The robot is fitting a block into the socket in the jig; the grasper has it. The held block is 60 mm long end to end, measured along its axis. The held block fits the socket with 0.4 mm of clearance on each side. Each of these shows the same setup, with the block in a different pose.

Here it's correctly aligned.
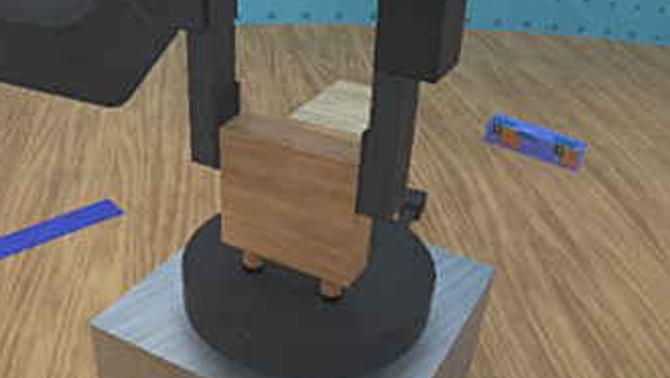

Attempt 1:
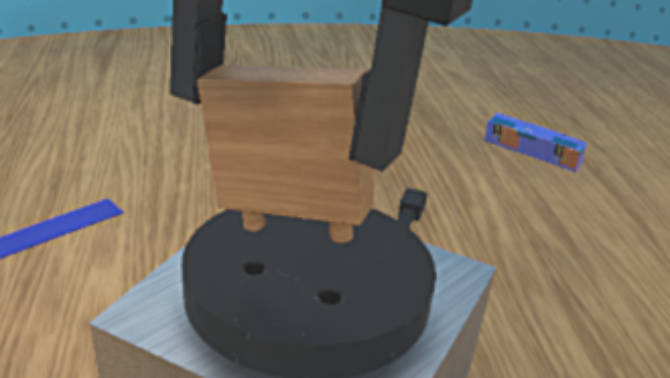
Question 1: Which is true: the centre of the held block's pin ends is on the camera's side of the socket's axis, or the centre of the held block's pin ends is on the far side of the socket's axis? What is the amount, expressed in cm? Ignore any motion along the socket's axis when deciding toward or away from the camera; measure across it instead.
0.51 cm to the camera's side
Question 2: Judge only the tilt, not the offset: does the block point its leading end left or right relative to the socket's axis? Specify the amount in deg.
7 degrees right

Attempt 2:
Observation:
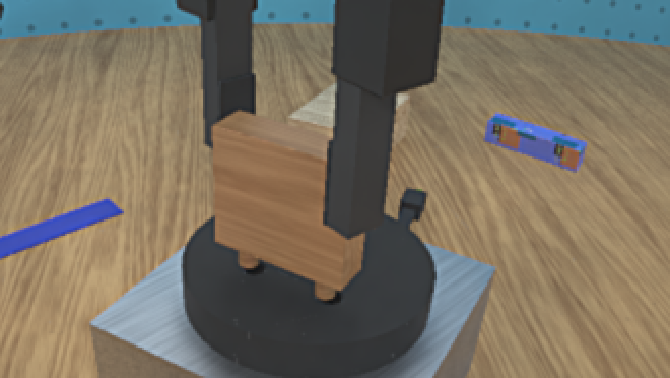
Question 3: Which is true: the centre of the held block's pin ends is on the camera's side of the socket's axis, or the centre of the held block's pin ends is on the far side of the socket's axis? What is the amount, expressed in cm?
0.38 cm to the camera's side
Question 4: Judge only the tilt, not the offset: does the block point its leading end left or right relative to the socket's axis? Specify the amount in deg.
0 degrees

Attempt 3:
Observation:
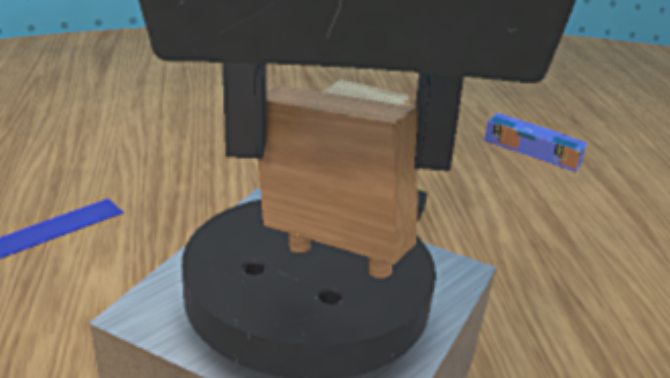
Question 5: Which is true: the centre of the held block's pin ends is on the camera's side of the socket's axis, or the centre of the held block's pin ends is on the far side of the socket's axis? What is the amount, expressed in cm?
1.12 cm to the camera's side
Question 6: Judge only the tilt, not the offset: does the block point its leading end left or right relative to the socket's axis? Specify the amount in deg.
6 degrees right

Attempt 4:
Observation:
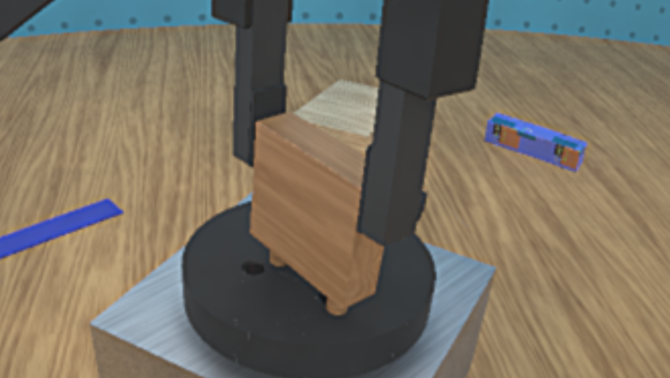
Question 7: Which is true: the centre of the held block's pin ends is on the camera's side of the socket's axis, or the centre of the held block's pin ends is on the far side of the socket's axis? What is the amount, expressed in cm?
0.31 cm to the camera's side
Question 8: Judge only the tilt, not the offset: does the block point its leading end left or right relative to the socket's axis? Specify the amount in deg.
3 degrees left

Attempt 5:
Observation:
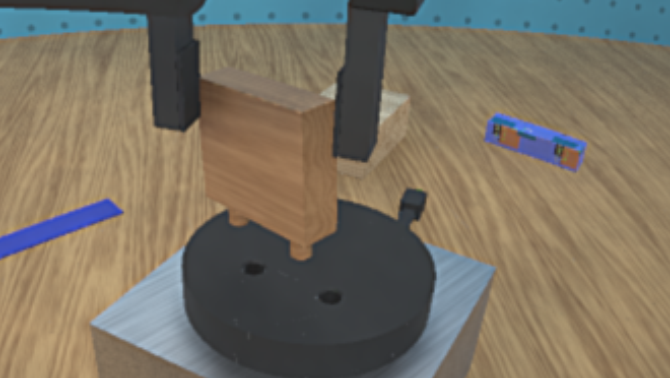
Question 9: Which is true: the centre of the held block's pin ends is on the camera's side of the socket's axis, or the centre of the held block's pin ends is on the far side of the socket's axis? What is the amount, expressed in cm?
0.20 cm to the far side
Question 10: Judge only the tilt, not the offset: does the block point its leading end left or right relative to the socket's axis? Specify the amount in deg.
4 degrees right

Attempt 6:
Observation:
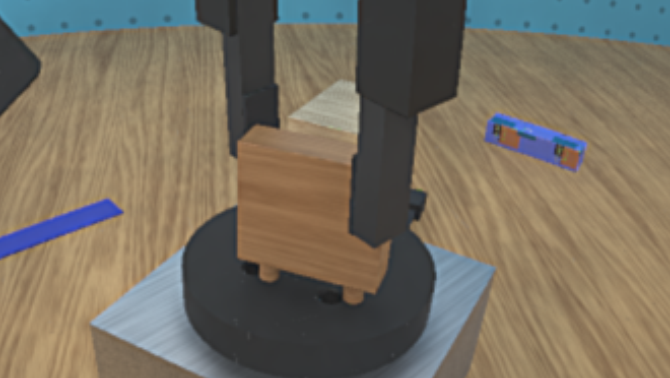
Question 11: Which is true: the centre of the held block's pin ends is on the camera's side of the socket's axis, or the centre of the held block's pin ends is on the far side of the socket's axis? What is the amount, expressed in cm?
0.33 cm to the camera's side
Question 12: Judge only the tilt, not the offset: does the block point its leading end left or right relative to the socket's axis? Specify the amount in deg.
0 degrees

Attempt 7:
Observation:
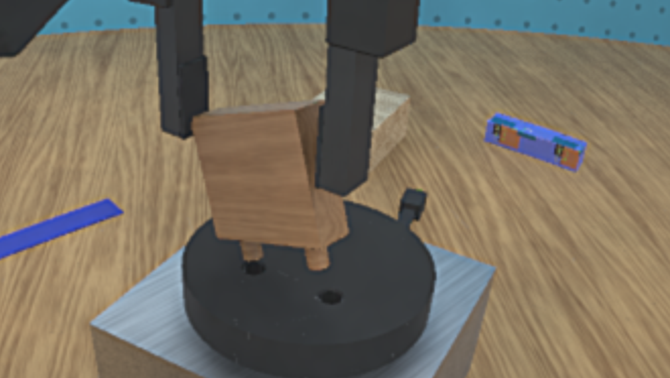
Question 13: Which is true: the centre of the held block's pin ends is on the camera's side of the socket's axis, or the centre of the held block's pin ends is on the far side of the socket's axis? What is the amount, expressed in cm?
0.05 cm to the camera's side
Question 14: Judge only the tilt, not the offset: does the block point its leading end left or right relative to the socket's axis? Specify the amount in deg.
13 degrees right
